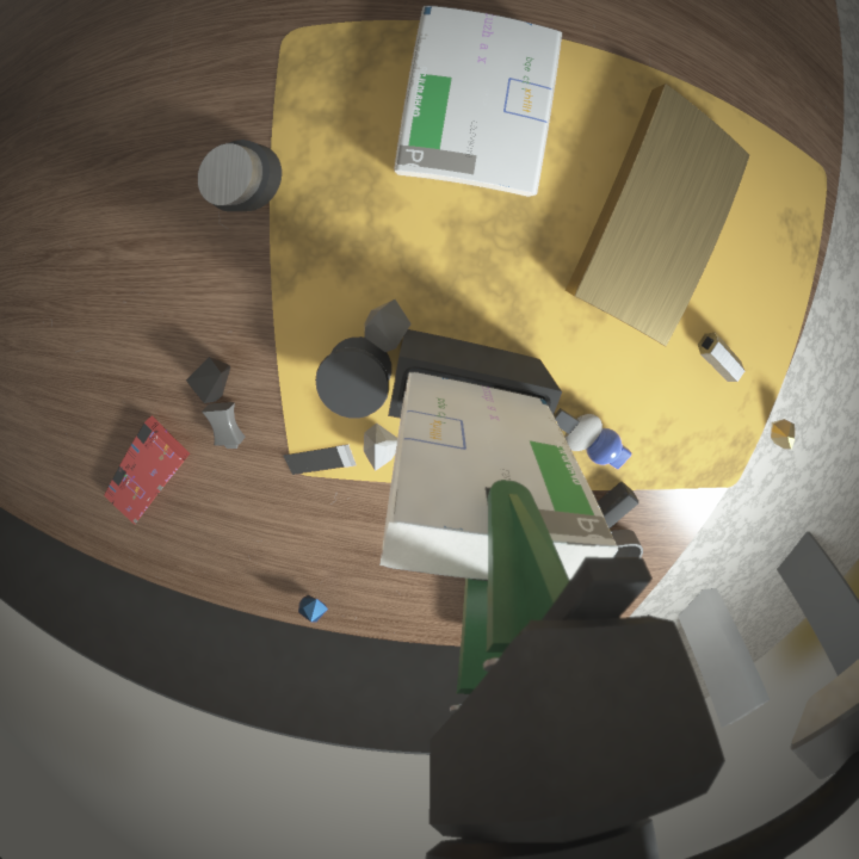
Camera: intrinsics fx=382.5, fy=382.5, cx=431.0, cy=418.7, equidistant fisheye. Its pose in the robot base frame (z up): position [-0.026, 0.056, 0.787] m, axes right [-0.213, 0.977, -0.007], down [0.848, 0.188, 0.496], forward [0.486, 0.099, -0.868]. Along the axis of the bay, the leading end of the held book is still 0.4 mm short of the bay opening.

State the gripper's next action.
It's lined up and straight, so guide it straight in.

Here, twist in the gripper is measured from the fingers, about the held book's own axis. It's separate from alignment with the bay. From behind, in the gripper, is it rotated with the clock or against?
with

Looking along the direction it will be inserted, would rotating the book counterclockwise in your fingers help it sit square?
Yes

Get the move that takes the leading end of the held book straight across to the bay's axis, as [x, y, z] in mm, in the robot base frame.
[0.0, -0.1, 0.0]

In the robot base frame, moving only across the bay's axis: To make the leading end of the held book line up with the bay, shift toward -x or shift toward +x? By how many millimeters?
0.0 mm

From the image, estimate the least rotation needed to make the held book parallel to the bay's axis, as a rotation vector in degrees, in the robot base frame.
[0, 0, 0]
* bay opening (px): [475, 403]
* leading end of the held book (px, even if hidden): [475, 403]
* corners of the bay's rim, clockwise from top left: [407, 368], [549, 398], [535, 435], [399, 409]
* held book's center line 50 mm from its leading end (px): [486, 455]
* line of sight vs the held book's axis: 28 degrees
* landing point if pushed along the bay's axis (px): [475, 403]
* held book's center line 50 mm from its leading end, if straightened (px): [486, 455]
